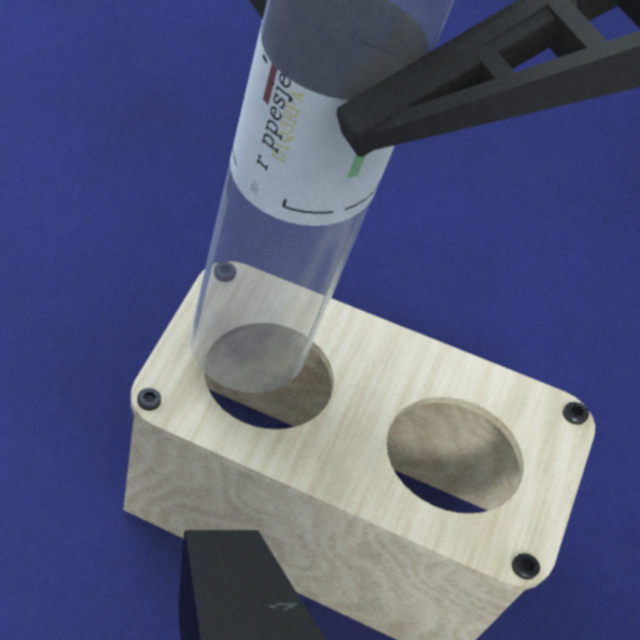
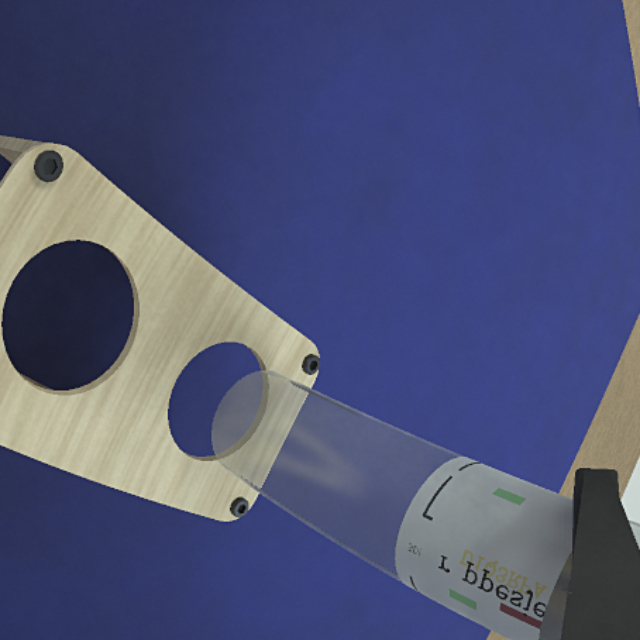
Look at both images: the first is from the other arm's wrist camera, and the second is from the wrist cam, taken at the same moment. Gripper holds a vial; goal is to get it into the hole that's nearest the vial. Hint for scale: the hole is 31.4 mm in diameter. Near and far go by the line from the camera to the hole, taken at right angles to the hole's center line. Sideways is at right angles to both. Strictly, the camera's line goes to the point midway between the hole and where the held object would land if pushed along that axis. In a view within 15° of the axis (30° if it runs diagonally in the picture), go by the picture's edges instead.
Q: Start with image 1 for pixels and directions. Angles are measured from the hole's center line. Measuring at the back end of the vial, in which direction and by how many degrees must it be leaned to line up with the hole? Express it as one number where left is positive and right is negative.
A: +2°
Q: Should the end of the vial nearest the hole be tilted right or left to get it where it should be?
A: right
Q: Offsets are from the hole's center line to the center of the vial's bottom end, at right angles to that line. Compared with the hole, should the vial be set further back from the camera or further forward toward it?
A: Further forward
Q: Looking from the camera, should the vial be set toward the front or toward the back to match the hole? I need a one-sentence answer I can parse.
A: It should be set toward the front.
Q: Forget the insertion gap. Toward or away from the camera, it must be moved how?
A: Toward the camera
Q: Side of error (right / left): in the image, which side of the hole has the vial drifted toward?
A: Left
